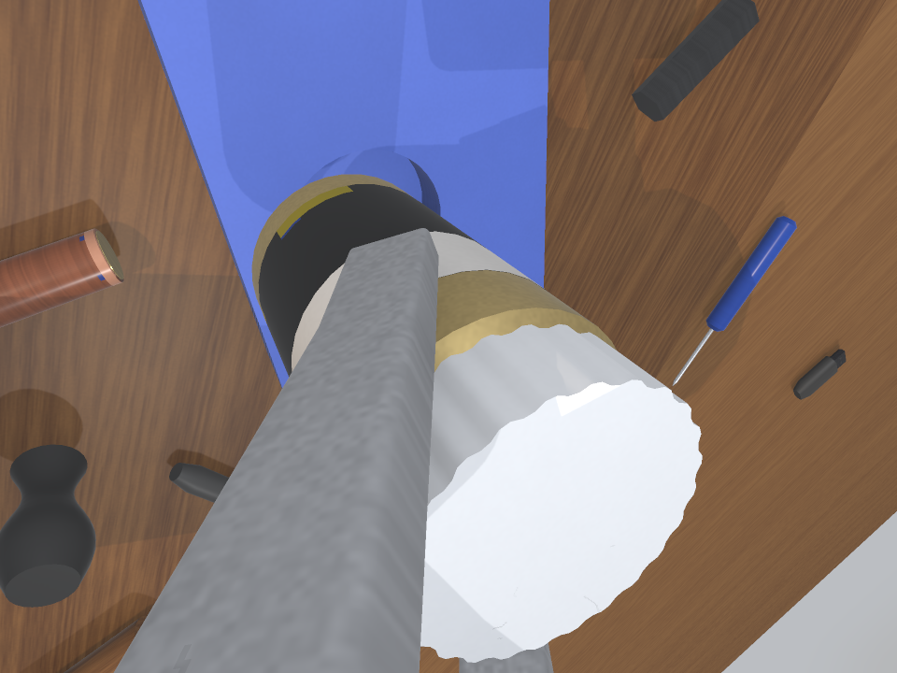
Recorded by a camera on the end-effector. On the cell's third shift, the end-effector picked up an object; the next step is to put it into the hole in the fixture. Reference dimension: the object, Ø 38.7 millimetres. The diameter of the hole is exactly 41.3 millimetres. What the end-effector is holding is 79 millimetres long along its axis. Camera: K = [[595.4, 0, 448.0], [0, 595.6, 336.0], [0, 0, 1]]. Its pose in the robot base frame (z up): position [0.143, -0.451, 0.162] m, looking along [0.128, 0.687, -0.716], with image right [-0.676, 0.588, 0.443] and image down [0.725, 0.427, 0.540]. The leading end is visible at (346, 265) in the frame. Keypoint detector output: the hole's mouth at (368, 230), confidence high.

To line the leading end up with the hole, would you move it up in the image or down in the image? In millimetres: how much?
Down, 7.0 mm
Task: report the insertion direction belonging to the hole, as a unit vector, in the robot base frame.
[0.00, 0.00, -1.00]
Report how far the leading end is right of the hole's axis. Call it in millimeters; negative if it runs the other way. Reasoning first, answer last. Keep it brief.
Leading end at (346, 265), hole at (368, 230)
Gap along the axis ≈ 26.2 mm
Pushed straight in, it lands at (311, 215)
Its miss has a component of 54.6 px left
Scale that way ≈ 3.96 px/mm
Offset = 54.6 / 3.96 = 13.8 mm
Answer: -13.8
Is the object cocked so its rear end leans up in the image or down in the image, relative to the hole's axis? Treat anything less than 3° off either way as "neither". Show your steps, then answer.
Leading end at (346, 265)
50 mm back along its center line: (446, 388)
If it were straight, that would be at (454, 418)
The difference has a component of 30.3 px up in the image
At about 5.03 px/mm, that's 30.3 / 5.03 = 6.0 mm
Its rear end leans asin(6.0 / 50) = 7° that way, so its leading end points down in the image
Answer: Up
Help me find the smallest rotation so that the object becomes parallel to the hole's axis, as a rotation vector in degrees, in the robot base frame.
[-6, 4, 0]
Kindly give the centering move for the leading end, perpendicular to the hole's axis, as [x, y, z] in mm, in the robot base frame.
[-5.8, 14.3, 0.0]
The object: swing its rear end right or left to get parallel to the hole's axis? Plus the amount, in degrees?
Right, 1°
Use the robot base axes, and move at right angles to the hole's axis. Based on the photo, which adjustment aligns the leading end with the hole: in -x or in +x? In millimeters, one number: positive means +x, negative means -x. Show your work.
Move right ≈ 13.8 mm, along [-0.75, 0.66, 0.00]
Move down in the image ≈ 7.0 mm, along [0.66, 0.75, 0.00]
x: 13.8 × -0.75 + 7.0 × 0.66 = -5.7 mm
Answer: -5.7
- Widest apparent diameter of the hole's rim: 162 px
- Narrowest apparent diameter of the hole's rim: 141 px
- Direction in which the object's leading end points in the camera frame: [-0.42, -0.45, 0.79]
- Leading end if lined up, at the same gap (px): (408, 278)
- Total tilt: 7°
